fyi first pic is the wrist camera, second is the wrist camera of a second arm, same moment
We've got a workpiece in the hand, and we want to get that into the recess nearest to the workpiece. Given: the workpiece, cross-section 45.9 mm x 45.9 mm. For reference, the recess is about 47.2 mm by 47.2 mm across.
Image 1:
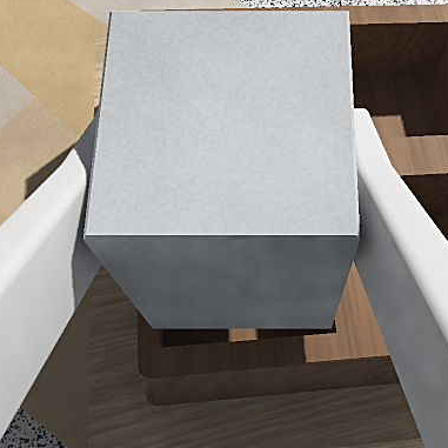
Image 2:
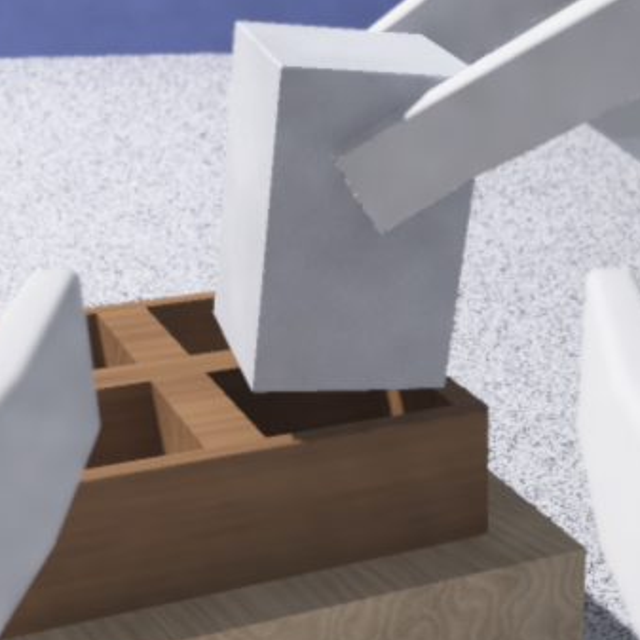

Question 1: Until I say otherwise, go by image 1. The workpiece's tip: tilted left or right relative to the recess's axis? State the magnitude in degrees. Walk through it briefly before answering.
Tip at (243, 243)
50 mm back along its center line: (233, 168)
If it were straight, that would be at (256, 146)
The difference has a component of 19.9 px left
At about 4.79 px/mm, that's 19.9 / 4.79 = 4.2 mm
Its back end leans asin(4.2 / 50) = 5° that way, so its tip points right
Answer: right, 5°
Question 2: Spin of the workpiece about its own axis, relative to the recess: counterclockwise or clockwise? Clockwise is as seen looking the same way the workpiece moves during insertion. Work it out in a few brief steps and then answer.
Across its tip, its midline runs from (161, 243) to (326, 243)
Matched to the recess, that would run from (161, 252) to (325, 235)
So it's rolled about 6° clockwise
Answer: clockwise
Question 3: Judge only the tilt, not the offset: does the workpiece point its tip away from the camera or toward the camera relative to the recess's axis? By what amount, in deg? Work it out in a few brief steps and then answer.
If it were straight, the workpiece would be seen about 24° from end-on
It's seen about 18° from end-on
Its back end leans 24 - 18 = 6° toward the camera, so its tip points away from the camera
Answer: away, 6°
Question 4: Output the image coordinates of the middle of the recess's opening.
(242, 257)
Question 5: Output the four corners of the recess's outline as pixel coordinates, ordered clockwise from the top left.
(155, 188), (313, 180), (336, 332), (159, 347)
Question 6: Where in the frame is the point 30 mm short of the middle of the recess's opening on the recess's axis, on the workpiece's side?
(248, 209)
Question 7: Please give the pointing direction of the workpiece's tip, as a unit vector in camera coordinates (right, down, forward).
[0.00, 0.41, 0.91]
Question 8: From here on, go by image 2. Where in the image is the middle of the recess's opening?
(326, 388)
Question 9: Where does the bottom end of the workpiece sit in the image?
(324, 351)
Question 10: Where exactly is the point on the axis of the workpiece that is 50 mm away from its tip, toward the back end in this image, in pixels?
(346, 150)
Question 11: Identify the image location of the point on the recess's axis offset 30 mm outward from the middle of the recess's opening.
(322, 270)
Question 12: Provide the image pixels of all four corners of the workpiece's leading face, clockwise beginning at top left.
(216, 316), (385, 316), (441, 388), (253, 391)
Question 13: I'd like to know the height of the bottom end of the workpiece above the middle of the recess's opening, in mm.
9.7 mm
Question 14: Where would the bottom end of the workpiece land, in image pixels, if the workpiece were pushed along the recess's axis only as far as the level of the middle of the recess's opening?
(326, 388)
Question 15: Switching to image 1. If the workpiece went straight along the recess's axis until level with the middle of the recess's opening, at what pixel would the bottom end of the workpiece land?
(242, 257)
